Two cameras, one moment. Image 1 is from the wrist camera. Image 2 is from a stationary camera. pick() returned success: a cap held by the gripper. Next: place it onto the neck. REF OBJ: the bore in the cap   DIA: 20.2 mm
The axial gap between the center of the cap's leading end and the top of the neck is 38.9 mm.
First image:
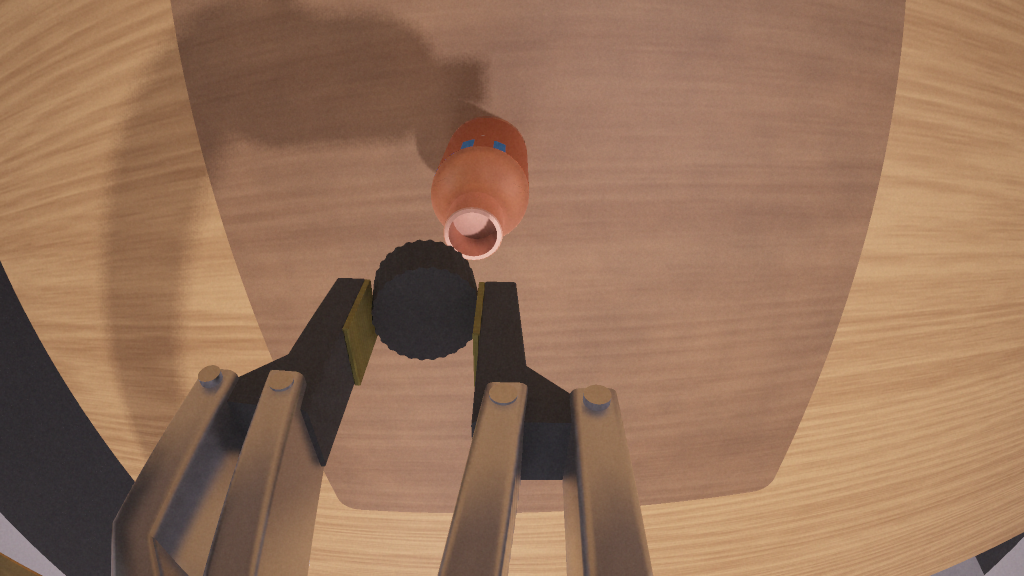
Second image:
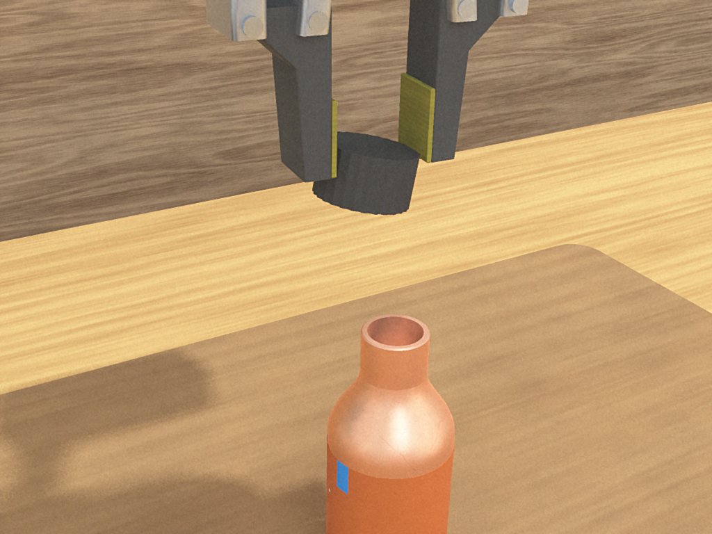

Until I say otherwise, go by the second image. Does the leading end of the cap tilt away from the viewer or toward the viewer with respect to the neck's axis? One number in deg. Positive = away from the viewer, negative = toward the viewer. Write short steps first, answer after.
If it were straight, the cap would be seen about 67° from end-on
It's seen about 74° from end-on
Its tail end leans 74 - 67 = 7° away from the viewer, so its leading end points toward the viewer
=> -7

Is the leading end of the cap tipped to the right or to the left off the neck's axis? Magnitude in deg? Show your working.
Leading end at x=360, y=198
10 mm back along its center line: x=367, y=161
If it were straight, that would be at x=361, y=161
The difference has a component of 6.2 px to the right
At about 3.96 px/mm, that's 6.2 / 3.96 = 1.6 mm
Its tail end leans asin(1.6 / 10) = 9° that way, so its leading end points to the left
=> Left, 9 degrees

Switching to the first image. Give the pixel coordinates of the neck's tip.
x=472, y=234

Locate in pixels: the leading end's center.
x=424, y=285

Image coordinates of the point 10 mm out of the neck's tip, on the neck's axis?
x=470, y=249

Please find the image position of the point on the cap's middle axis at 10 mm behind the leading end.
x=426, y=306

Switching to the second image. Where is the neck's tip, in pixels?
x=395, y=331

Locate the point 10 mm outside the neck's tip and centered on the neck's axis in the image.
x=396, y=299

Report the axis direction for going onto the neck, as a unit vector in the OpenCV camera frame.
[-0.02, 0.89, 0.46]

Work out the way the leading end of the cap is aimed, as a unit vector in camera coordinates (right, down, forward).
[-0.18, 0.92, 0.34]

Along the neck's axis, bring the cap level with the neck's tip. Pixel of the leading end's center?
x=357, y=328

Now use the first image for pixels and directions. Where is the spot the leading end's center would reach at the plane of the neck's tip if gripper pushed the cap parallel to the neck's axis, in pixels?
x=443, y=219

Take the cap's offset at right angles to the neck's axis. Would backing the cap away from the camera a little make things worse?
No
